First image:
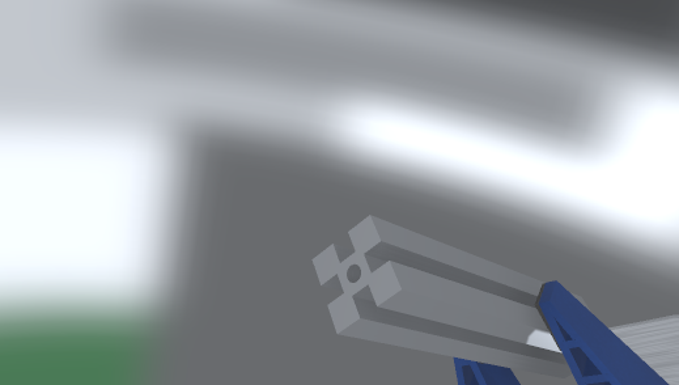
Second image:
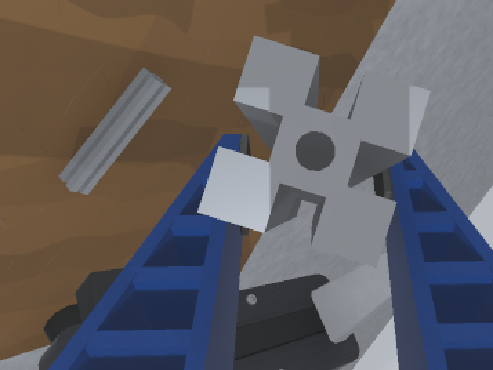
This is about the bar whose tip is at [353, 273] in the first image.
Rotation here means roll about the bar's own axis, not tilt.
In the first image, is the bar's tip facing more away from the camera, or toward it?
toward
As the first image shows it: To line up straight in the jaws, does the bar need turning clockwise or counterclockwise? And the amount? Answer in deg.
clockwise, 18 degrees
